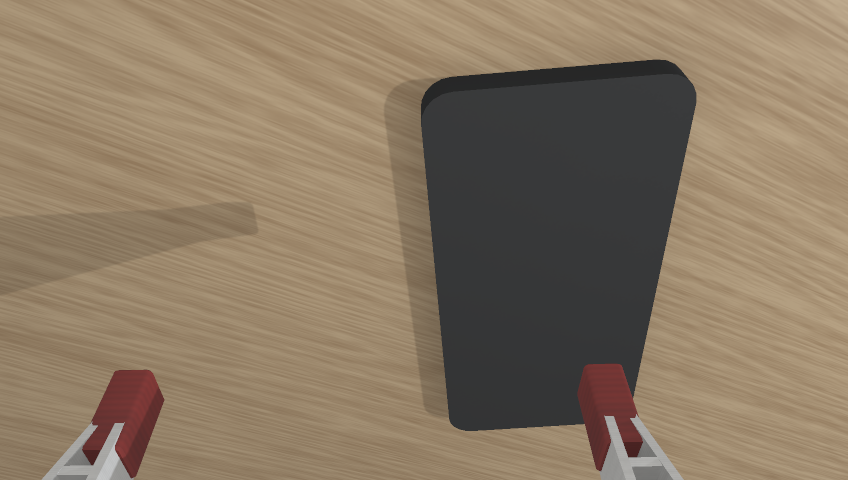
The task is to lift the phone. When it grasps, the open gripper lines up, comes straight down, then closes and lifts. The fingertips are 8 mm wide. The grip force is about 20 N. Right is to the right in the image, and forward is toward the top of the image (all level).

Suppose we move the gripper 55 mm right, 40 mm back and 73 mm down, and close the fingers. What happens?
It's held firmly, and lifts cleanly.

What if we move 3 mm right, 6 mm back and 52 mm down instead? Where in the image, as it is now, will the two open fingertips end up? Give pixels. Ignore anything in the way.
(233, 248) and (547, 245)

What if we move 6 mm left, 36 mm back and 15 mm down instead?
(190, 424) and (522, 419)

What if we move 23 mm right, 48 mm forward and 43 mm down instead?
(268, 82) and (677, 79)
